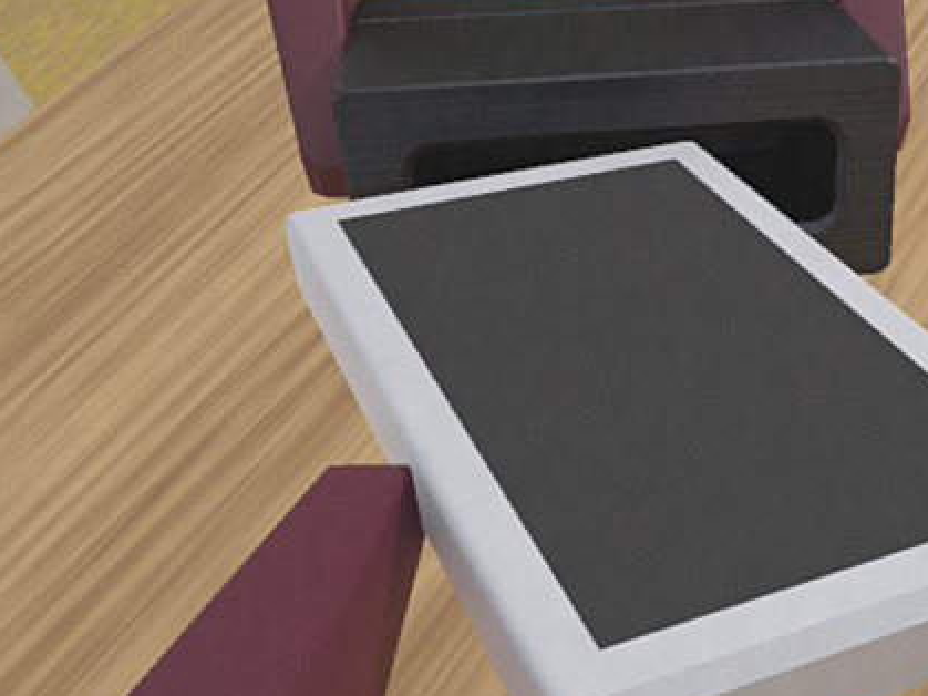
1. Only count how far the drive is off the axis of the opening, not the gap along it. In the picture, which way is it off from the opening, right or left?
left
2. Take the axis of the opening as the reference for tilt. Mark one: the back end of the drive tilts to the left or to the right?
right
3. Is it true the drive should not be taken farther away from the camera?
No
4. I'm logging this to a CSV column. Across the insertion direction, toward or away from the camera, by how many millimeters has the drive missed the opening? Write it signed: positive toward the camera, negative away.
2.7
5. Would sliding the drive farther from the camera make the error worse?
No
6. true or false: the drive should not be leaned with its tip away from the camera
false
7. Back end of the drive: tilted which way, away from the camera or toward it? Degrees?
Away from the camera, 5°
